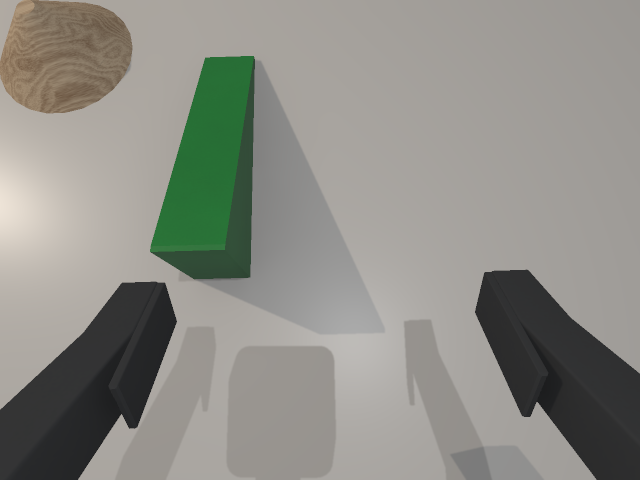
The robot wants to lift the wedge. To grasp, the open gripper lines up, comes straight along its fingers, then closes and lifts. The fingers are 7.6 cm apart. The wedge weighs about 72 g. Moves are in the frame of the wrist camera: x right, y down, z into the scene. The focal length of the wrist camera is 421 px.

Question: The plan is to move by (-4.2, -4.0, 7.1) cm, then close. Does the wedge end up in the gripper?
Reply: Yes
